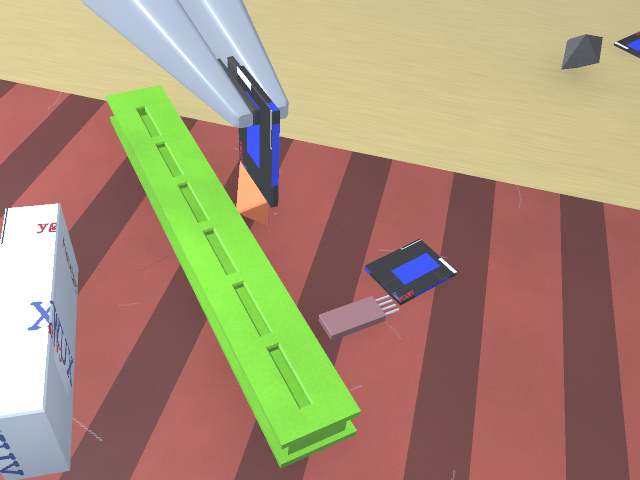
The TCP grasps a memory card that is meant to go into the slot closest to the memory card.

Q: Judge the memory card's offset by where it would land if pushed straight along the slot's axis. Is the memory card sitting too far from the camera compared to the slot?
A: No
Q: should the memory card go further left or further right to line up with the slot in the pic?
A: further left
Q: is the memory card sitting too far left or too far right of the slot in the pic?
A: too far right
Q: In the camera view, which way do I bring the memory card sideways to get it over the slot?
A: To the left
